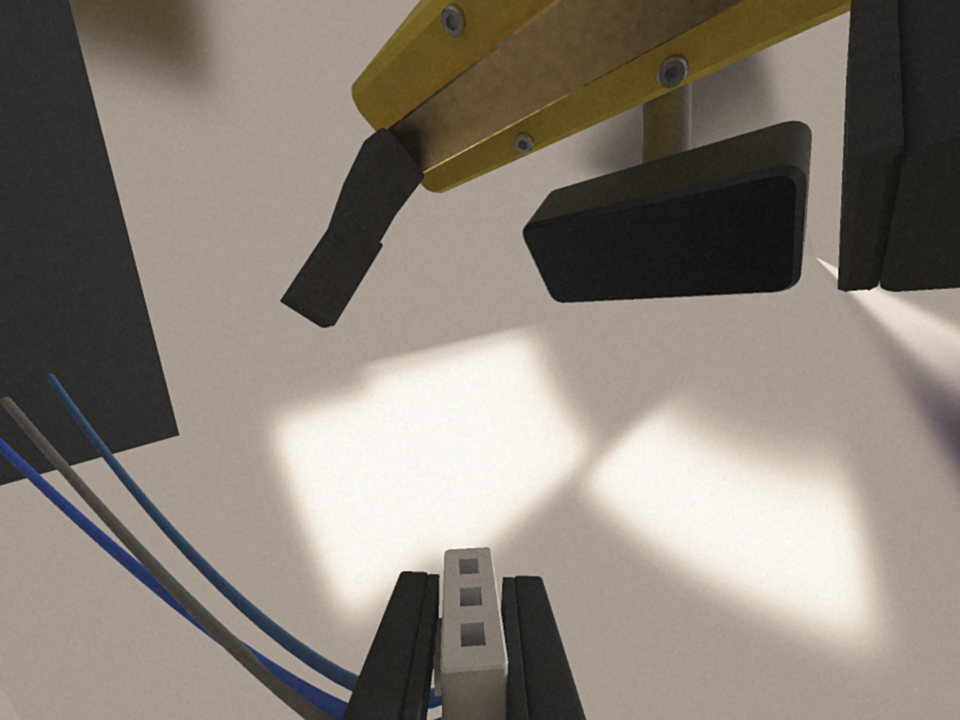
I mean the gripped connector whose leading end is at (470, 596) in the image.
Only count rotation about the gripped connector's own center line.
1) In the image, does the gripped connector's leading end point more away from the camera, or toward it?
Toward
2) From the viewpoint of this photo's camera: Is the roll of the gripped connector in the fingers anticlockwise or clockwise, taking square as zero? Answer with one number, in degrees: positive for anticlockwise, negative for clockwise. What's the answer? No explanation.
5
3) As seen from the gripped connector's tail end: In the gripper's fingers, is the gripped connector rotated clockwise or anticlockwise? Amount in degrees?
Clockwise, 5 degrees
